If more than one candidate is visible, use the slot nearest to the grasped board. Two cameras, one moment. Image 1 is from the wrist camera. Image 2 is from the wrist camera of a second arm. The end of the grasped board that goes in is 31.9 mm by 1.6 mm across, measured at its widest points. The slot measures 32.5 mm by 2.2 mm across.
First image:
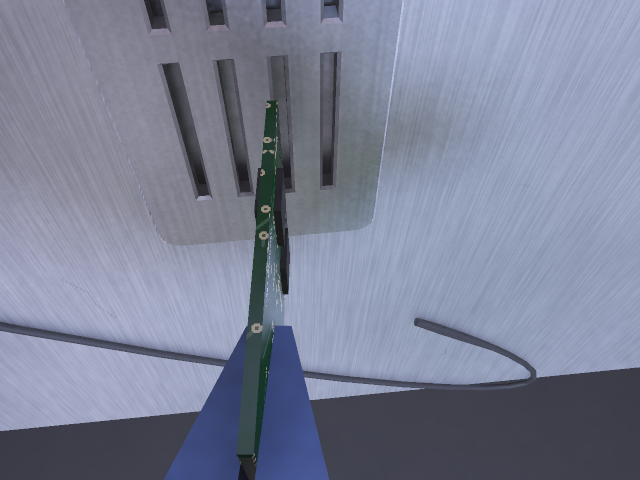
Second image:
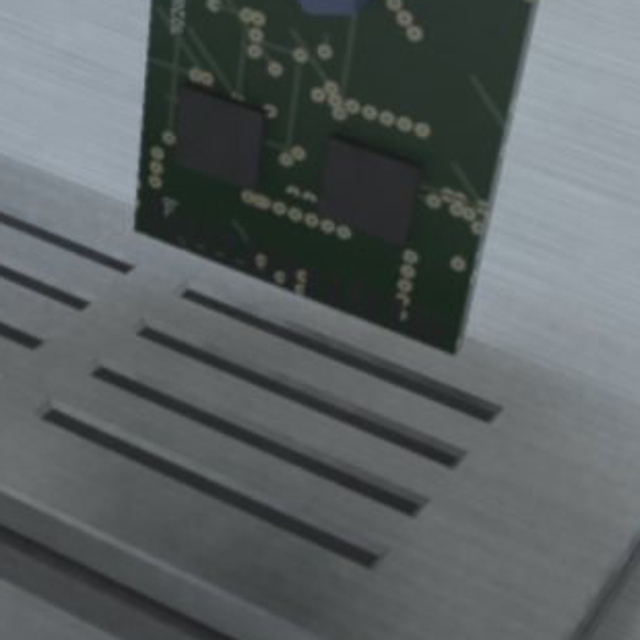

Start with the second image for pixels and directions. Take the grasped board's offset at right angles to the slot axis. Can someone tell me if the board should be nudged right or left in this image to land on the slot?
It should be nudged right.
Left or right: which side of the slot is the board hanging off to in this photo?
left
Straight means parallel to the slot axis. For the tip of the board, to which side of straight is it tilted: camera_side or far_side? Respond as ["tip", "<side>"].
["tip", "far_side"]
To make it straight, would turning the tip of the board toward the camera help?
Yes
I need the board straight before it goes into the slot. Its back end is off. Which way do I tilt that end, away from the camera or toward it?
Away from the camera.
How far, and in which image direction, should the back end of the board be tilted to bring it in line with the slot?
3° to the right
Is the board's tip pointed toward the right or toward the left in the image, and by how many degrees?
Toward the right, 3°
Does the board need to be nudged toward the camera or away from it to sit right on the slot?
Away from it
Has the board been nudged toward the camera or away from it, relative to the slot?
Toward it
